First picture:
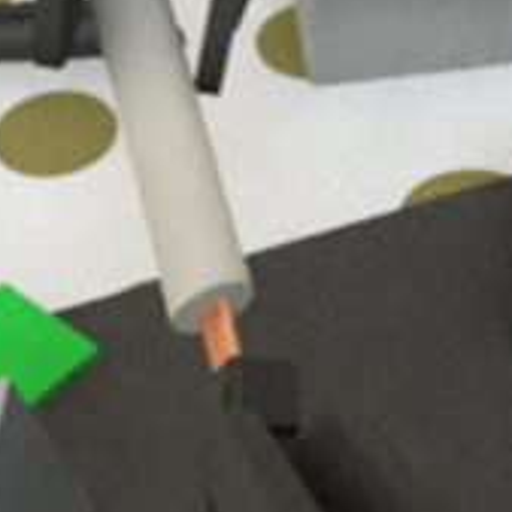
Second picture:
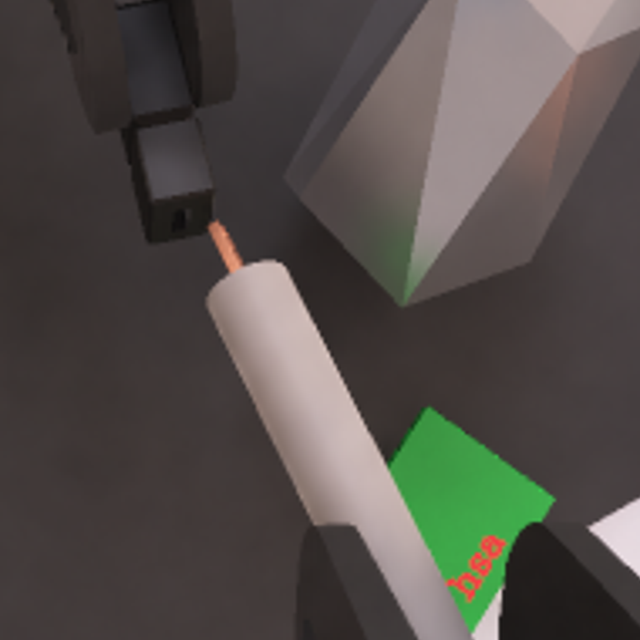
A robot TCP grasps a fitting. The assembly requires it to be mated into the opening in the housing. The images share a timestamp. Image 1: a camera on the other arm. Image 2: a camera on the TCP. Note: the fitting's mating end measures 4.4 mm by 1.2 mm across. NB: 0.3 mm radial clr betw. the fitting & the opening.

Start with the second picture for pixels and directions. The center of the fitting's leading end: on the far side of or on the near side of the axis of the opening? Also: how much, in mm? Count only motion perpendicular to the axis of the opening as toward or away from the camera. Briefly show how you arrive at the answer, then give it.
The second picture: tip at (217, 229), opening at (181, 220)
The first picture: tip at (226, 363), opening at (258, 376)
Let g be the gap along the axis, d the offset away from the second picture's camera, and s the offset to the right in the second picture
s ≈ 3.4 mm
In the second picture it looks 1.9 mm out along the axis: 0.91 g + 0.42 d - 0.01 s = 1.9
In the first picture it looks 1.8 mm out along the axis: 0.9 g - 0.4 d + 0.16 s = 1.8
Solving: g = 1.8 mm, d = 0.8 mm
So: Far side, 0.8 mm
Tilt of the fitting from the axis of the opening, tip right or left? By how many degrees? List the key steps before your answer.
Tip at (217, 229)
30 mm back along its center line: (341, 477)
If it were straight, that would be at (283, 497)
The difference has a component of 60.9 px right
At about 9.99 px/mm, that's 60.9 / 9.99 = 6.1 mm
Its tail end leans asin(6.1 / 30) = 12° that way, so its tip points left
So: Left, 12°
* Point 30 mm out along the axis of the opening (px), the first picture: (246, 161)
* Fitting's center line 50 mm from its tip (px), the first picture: (135, 26)
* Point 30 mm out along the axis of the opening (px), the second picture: (245, 487)
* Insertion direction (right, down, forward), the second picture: [-0.20, -0.96, 0.20]
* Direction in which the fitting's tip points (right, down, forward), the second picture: [-0.40, -0.89, 0.21]
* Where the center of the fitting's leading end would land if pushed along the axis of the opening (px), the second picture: (213, 214)
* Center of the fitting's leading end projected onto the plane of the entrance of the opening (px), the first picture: (227, 376)
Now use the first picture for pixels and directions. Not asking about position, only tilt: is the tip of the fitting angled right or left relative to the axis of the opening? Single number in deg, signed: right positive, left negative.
11
